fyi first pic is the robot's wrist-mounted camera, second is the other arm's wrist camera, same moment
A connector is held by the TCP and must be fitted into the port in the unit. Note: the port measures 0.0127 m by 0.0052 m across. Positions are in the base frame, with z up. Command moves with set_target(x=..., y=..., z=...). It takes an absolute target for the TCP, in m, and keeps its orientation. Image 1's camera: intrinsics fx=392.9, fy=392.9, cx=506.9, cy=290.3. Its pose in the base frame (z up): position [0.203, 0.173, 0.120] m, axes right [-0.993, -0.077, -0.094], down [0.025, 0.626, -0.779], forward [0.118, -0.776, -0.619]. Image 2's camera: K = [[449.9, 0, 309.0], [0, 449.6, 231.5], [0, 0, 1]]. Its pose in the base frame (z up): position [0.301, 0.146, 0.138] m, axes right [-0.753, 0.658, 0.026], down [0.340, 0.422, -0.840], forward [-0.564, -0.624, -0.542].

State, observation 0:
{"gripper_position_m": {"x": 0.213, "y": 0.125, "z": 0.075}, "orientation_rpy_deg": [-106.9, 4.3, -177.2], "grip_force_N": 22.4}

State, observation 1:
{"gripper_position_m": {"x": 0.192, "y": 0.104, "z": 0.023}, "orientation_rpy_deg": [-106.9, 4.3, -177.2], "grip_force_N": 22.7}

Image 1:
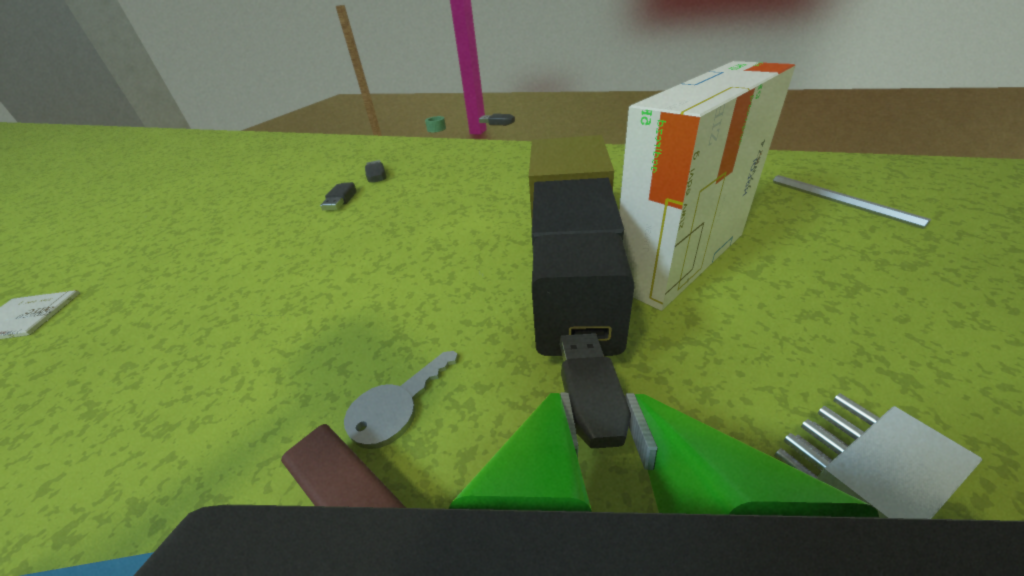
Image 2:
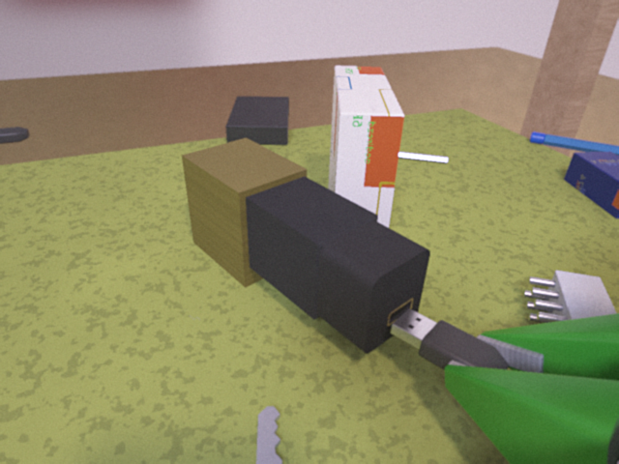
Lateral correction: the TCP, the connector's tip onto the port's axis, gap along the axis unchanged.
set_target(x=0.188, y=0.104, z=0.022)
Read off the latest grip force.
22.7 N
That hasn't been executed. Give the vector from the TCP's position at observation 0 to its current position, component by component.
{"x": -0.021, "y": -0.021, "z": -0.052}
